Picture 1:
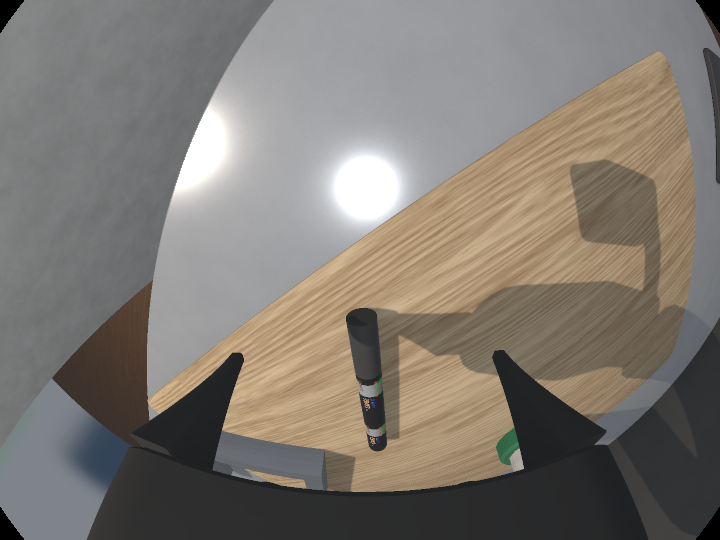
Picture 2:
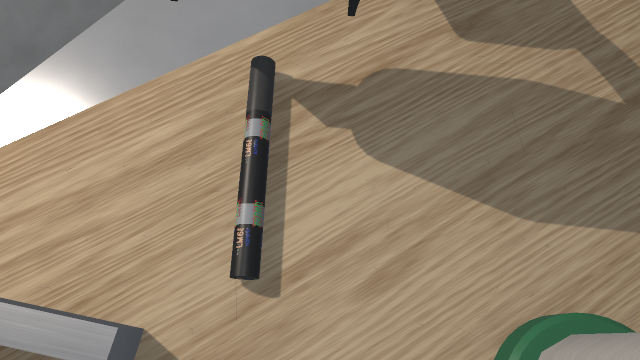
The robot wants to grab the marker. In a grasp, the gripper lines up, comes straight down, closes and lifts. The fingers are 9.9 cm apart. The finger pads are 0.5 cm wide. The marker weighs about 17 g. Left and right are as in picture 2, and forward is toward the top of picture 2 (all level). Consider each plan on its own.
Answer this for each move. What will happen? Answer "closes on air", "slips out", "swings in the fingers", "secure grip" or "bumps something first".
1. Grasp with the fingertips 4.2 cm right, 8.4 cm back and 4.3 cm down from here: bumps something first
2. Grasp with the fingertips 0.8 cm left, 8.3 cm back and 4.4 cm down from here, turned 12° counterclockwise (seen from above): secure grip
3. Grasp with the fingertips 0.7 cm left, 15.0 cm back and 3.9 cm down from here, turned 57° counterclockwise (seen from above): slips out
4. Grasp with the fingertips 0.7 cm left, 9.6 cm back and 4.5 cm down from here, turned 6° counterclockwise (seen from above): secure grip
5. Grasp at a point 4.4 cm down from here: closes on air
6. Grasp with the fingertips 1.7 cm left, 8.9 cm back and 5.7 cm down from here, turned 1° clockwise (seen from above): bumps something first
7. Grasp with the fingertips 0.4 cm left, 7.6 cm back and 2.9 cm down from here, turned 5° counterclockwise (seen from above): closes on air
